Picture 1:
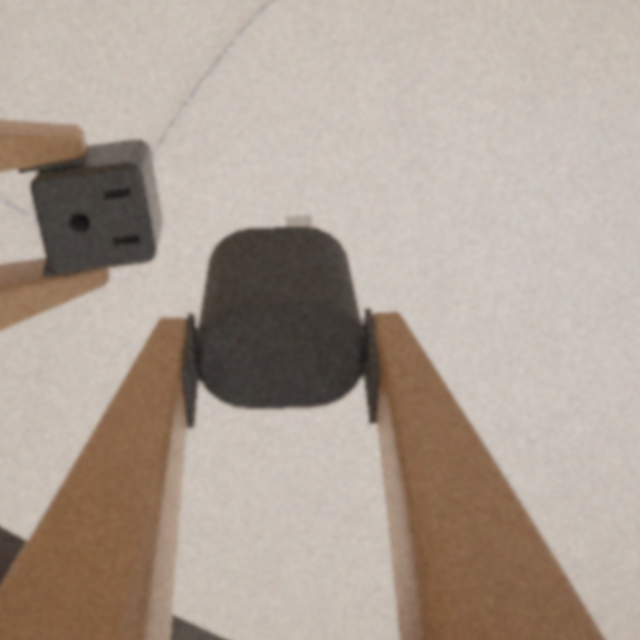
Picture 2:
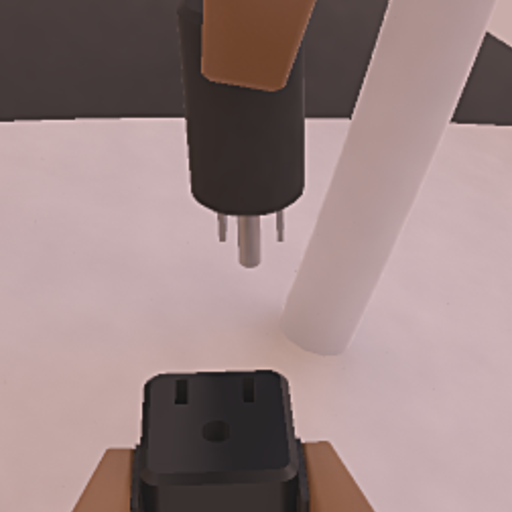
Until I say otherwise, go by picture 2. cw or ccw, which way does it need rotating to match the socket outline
ccw
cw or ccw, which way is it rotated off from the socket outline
cw
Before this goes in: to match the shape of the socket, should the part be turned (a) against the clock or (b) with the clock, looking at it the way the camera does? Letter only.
a
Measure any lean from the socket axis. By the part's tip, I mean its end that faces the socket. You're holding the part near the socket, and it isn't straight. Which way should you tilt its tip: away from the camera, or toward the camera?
toward
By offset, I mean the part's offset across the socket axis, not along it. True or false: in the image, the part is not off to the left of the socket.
True
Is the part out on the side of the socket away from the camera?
Yes
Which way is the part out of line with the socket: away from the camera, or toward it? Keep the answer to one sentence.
It is out of line away from the camera.
